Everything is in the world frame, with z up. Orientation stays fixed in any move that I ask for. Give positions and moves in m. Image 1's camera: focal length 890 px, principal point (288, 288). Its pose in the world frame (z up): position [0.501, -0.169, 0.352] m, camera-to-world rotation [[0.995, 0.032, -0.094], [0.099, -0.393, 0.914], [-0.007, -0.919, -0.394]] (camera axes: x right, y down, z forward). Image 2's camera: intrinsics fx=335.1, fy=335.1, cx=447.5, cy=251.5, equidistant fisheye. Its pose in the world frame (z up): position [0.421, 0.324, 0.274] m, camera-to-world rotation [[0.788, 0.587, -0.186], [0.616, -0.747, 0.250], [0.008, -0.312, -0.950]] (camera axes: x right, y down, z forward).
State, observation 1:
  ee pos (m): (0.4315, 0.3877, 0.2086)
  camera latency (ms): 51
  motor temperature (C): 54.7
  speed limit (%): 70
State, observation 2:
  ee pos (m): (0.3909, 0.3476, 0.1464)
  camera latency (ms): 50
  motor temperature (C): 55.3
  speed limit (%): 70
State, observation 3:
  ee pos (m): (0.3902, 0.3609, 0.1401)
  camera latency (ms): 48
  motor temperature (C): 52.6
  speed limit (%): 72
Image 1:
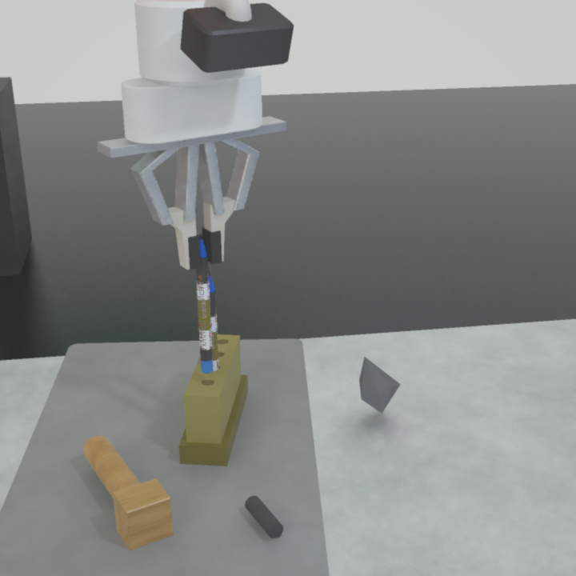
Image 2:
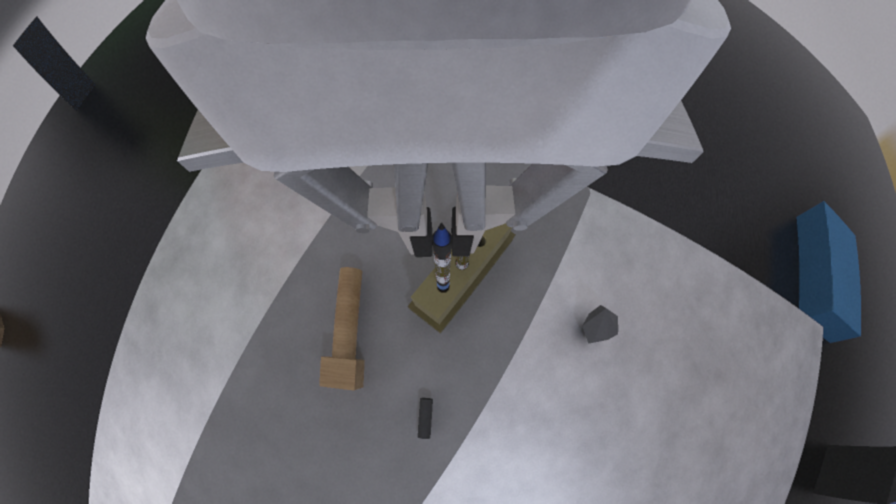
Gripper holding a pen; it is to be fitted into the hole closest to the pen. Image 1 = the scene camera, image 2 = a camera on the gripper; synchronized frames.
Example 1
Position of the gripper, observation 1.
(0.4315, 0.3877, 0.2086)
